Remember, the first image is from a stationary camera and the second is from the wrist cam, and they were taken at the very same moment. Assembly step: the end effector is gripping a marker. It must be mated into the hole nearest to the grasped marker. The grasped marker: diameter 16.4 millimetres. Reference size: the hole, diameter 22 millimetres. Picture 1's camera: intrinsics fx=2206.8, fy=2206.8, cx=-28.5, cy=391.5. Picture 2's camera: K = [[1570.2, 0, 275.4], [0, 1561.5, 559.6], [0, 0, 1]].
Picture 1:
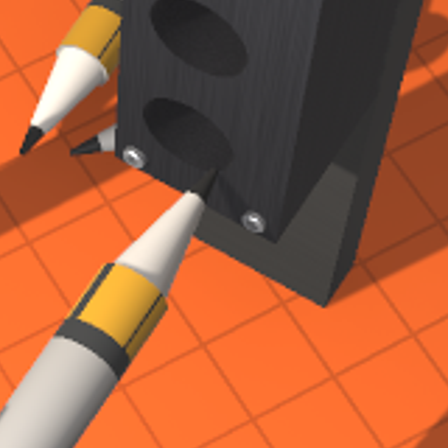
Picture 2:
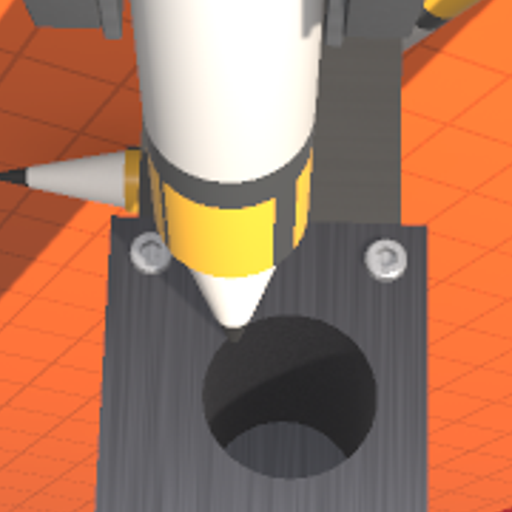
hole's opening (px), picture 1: [187, 135]
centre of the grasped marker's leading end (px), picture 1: [215, 170]
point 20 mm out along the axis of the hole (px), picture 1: [137, 205]
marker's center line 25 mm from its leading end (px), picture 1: [153, 261]
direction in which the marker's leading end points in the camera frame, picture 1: [0.55, -0.78, 0.30]
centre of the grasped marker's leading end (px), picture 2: [233, 336]
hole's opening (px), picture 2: [289, 395]
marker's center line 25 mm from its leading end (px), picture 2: [231, 242]
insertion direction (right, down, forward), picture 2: [-0.02, 0.25, 0.97]
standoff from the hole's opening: 0.2 mm
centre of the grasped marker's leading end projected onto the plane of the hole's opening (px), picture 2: [233, 337]
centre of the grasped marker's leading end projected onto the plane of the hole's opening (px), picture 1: [215, 170]

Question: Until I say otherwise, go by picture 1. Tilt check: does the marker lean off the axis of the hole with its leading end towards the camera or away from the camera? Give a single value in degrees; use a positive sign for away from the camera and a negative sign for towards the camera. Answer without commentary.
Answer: -2

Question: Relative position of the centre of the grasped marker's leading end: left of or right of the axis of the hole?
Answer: right

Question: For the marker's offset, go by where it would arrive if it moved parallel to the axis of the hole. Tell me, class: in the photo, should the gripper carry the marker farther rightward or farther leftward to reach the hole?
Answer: It should carry it farther leftward.

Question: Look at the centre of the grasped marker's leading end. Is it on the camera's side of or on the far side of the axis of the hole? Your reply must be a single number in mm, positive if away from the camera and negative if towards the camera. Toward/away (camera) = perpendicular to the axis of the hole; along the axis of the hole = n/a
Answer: 5.7

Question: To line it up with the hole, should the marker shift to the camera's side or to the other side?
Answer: the camera's side
